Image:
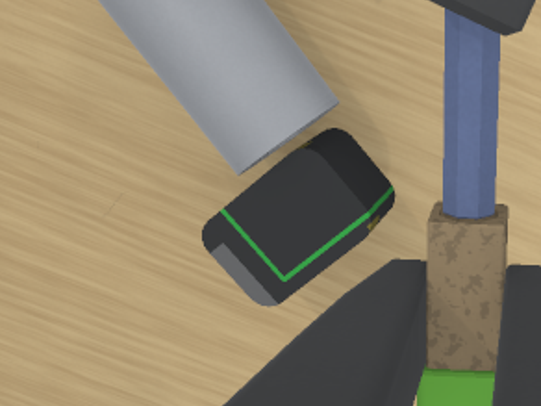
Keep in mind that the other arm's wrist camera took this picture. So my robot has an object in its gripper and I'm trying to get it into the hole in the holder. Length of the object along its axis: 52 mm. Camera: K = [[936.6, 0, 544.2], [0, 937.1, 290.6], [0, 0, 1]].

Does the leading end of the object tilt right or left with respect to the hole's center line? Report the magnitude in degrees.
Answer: 0.0 deg
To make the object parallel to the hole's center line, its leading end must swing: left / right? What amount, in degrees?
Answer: 0.0 deg
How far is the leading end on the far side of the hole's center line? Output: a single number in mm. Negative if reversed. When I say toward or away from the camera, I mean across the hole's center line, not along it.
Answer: 0.0
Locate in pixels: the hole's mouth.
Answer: (469, 212)
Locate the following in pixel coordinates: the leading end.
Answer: (469, 212)
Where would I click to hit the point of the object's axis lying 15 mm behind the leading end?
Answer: (471, 118)
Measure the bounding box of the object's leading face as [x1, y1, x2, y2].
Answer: [443, 204, 494, 219]
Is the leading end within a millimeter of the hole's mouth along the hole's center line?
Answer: Yes
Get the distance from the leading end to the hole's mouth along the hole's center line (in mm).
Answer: 0.2
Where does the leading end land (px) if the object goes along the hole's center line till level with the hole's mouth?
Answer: (469, 212)
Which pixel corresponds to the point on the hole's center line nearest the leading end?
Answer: (469, 212)
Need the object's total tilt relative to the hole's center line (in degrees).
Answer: 0.0
